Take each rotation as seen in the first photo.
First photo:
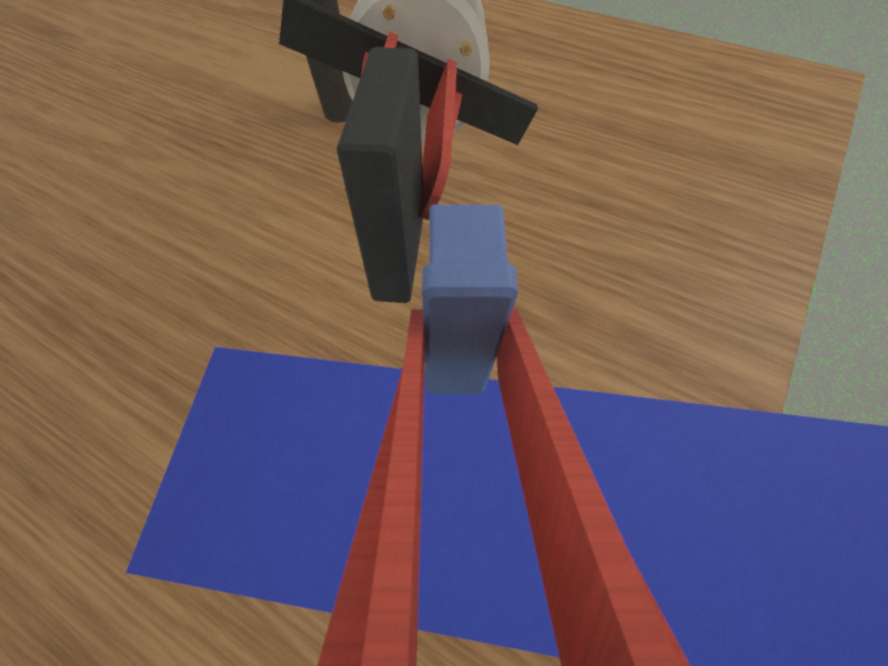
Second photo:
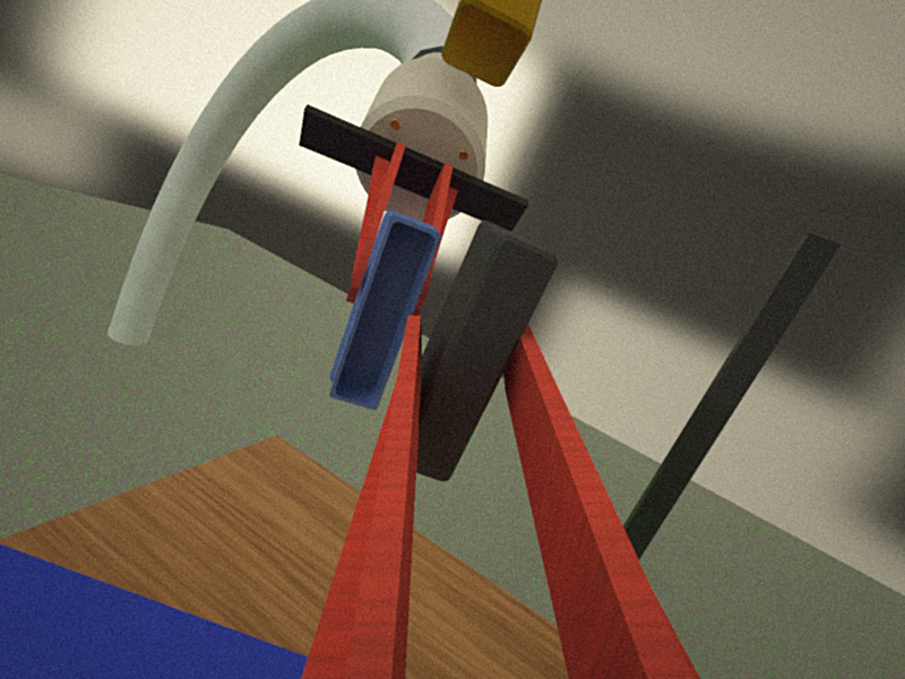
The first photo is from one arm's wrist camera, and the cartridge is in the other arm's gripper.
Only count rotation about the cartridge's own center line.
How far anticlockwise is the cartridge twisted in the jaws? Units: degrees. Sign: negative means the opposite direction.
22

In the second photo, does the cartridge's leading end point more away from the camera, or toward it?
away

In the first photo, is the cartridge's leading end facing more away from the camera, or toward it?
toward

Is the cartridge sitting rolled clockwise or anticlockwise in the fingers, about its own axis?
anticlockwise
